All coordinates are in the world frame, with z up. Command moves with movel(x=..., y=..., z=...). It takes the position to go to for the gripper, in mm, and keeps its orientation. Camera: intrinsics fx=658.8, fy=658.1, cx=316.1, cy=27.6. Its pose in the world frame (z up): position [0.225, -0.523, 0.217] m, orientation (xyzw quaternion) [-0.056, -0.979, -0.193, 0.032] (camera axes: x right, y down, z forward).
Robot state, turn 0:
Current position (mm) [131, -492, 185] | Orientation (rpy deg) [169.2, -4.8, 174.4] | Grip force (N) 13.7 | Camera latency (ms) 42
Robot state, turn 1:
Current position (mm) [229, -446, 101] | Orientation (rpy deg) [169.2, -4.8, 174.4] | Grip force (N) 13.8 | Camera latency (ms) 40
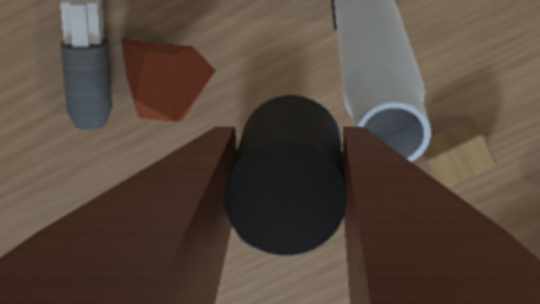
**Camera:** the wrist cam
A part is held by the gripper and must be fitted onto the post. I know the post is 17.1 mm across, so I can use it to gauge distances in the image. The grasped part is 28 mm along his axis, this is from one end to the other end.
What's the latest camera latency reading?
40 ms
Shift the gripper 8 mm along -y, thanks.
movel(x=229, y=-454, z=101)
